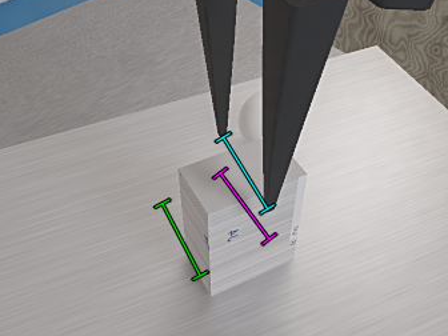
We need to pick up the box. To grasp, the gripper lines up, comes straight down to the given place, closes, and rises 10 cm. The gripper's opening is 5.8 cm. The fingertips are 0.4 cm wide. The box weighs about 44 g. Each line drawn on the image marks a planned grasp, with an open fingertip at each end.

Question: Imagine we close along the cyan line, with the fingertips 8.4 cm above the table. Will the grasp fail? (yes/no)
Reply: yes
